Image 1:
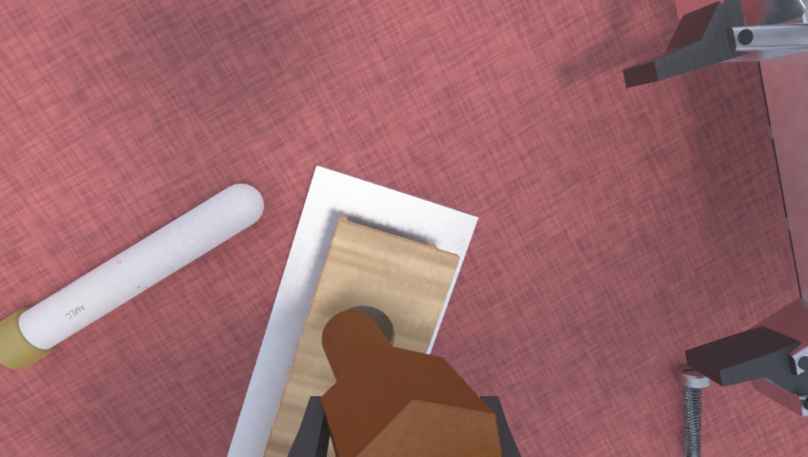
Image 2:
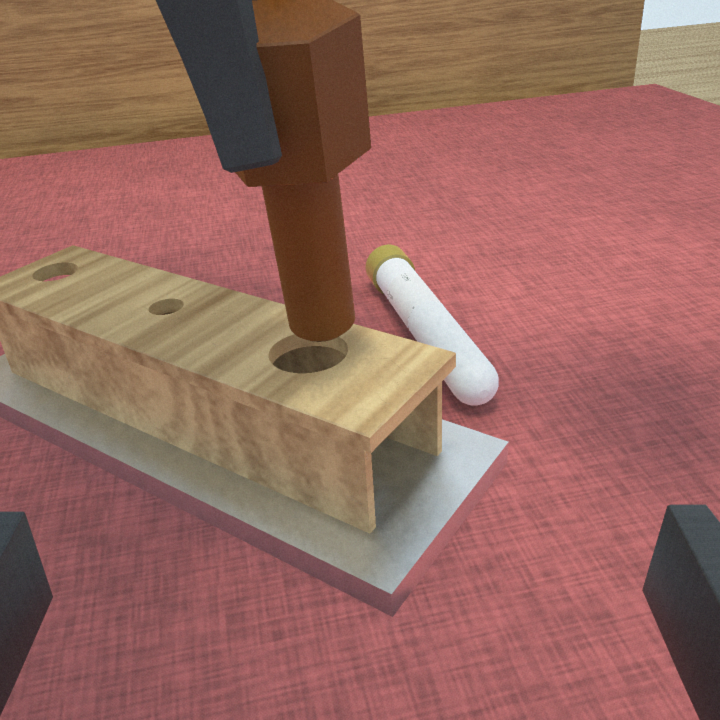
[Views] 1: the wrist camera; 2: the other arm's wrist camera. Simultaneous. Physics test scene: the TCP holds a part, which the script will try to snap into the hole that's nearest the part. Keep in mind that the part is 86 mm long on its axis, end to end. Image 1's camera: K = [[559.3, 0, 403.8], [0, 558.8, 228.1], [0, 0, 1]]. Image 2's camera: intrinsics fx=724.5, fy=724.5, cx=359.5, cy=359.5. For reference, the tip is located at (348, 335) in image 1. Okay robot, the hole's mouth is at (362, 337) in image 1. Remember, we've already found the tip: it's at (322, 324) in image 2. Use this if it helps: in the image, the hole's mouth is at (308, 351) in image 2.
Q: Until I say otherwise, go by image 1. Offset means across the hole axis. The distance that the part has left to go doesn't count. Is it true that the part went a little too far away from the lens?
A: No
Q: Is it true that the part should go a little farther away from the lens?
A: Yes
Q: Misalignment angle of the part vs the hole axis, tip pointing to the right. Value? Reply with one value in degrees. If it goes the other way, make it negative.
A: -9
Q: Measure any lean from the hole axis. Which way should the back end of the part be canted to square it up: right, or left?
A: It should be canted left.
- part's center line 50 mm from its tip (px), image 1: (386, 401)
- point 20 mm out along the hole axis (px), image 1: (365, 360)
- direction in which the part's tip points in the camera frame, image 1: [-0.29, -0.17, 0.94]
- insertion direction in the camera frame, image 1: [-0.13, -0.19, 0.97]
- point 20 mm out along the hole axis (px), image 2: (301, 291)
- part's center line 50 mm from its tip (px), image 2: (298, 169)
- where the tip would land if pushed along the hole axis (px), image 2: (324, 344)
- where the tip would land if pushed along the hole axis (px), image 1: (348, 328)
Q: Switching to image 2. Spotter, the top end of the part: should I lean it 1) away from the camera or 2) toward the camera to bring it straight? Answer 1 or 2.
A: 1
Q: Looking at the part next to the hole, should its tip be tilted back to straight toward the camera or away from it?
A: Its tip should be tilted back toward the camera.
